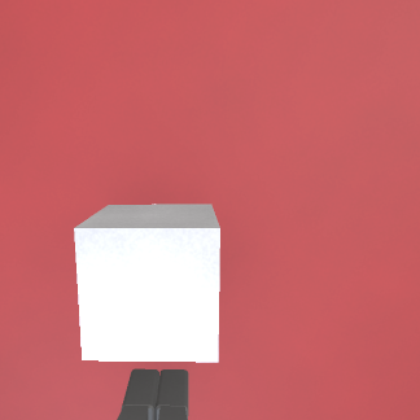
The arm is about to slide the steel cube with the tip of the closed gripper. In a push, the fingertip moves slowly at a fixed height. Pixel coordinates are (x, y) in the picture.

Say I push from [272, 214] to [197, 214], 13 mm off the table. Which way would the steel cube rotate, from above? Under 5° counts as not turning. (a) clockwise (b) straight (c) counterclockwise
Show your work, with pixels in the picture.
In the picture, it goes mostly left.
The center of mass is at [155, 271]. Projected to the push's height, it's at [156, 267].
The push's line passes above the center of mass.
Pushing left, above the center of mass, turns it counterclockwise.
Answer: c
